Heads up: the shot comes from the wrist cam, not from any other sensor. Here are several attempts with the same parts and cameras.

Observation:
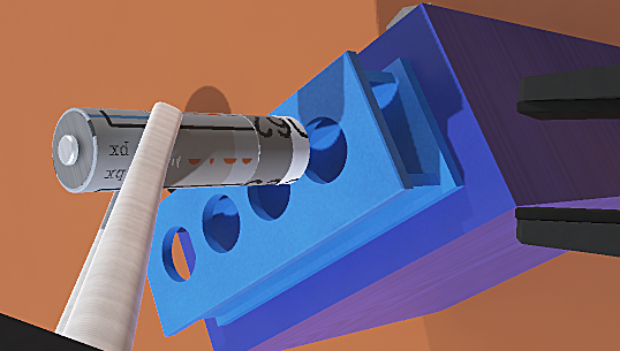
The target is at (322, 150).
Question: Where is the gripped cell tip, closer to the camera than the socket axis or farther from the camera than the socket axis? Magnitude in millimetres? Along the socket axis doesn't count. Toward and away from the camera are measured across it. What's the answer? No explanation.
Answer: 0.0 mm

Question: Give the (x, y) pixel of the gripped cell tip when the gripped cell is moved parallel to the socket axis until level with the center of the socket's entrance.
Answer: (322, 150)

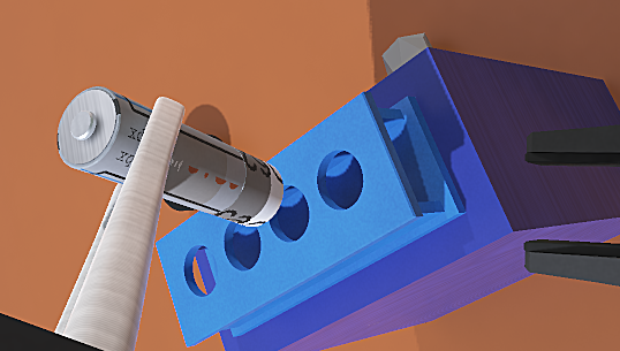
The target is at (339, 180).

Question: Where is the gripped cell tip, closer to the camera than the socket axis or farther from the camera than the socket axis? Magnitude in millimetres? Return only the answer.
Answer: Closer, 2.6 mm

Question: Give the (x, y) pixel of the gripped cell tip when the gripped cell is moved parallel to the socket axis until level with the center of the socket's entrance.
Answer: (348, 190)

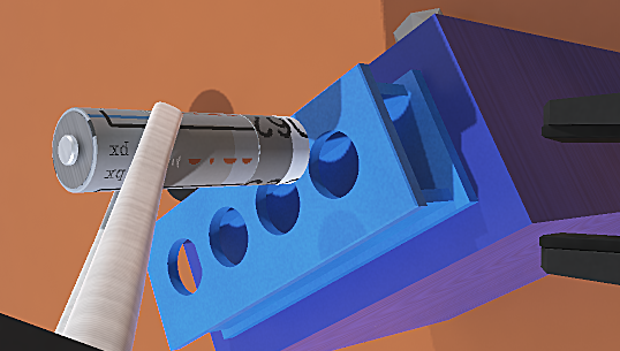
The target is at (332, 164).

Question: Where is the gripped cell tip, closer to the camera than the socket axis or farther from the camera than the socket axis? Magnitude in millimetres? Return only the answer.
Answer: Farther, 4.2 mm

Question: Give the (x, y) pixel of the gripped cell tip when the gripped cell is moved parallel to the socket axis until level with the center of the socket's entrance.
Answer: (318, 150)

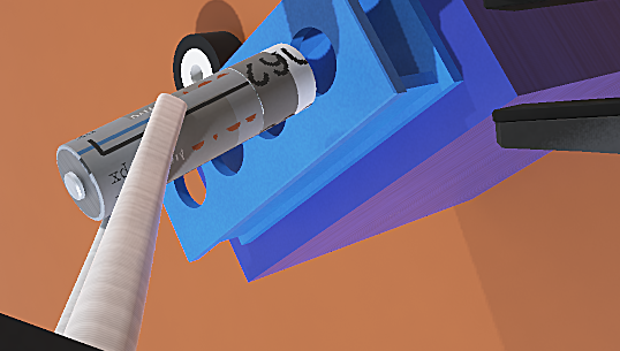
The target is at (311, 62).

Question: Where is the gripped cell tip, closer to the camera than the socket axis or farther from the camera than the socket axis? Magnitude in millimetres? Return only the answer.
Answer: Closer, 2.4 mm

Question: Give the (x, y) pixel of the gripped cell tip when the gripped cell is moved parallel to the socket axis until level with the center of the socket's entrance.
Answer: (320, 71)

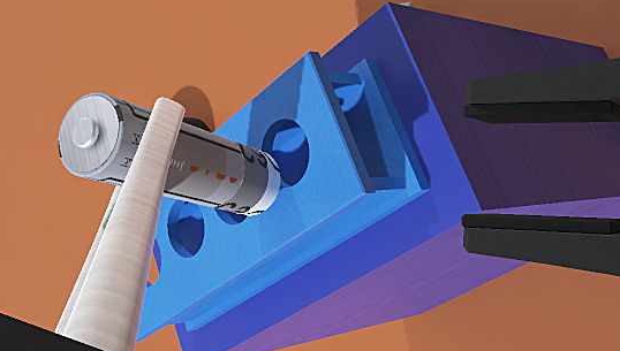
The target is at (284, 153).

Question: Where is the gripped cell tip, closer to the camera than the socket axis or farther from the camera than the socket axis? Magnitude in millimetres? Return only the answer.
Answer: Farther, 5.8 mm

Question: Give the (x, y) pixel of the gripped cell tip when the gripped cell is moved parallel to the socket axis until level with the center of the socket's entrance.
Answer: (266, 182)

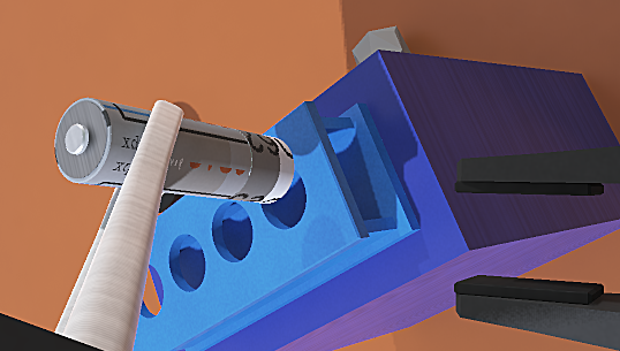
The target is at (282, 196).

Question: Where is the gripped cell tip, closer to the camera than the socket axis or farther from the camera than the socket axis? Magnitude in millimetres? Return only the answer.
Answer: Closer, 5.7 mm

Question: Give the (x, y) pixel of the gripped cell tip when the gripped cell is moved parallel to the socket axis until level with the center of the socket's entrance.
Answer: (298, 168)
